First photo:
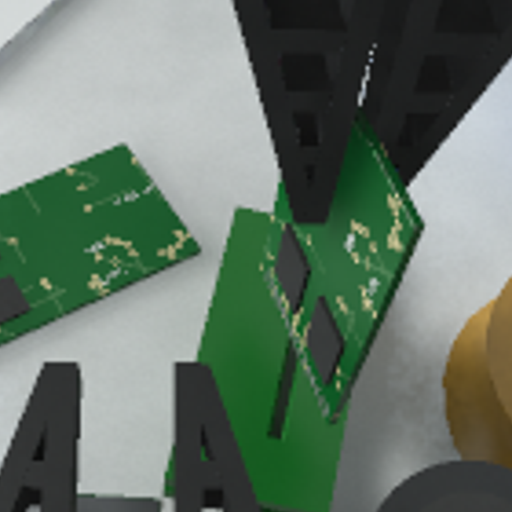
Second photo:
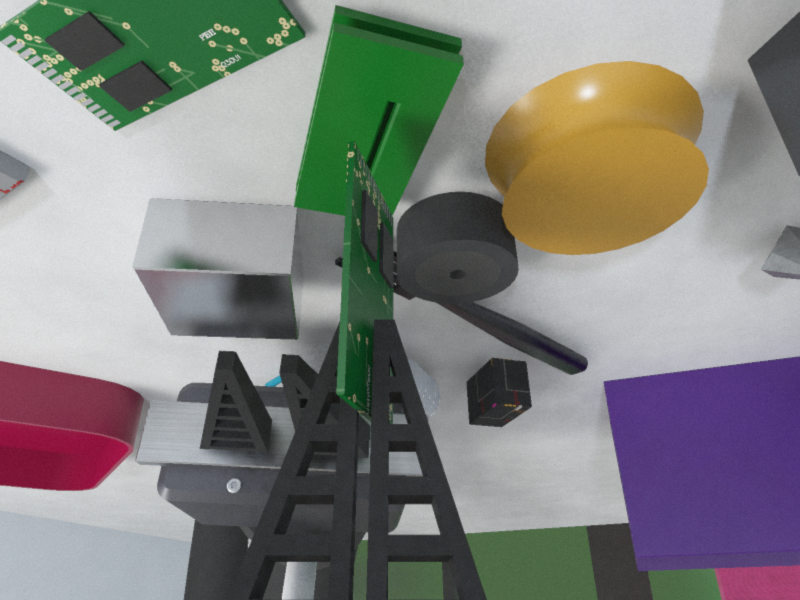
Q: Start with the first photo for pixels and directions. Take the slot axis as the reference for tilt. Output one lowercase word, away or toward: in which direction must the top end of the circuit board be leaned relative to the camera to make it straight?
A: away
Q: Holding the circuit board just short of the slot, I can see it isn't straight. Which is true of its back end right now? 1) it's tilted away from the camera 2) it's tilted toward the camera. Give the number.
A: 2
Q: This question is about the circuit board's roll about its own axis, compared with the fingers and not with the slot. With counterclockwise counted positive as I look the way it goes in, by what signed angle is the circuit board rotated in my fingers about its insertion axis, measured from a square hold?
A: 15.5°
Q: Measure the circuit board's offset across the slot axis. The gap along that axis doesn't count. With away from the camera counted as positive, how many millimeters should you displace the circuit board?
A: 2.3 mm
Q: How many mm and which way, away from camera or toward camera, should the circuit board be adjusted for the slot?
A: 2.3 mm away from the camera.
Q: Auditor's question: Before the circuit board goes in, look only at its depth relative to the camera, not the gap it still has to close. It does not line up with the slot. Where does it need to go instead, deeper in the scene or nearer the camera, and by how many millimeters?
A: Deeper in the scene, 2.3 mm
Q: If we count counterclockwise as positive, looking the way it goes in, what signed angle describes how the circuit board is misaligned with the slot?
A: 32.3°
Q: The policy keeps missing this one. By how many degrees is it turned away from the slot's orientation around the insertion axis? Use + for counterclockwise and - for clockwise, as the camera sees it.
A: 32.3°
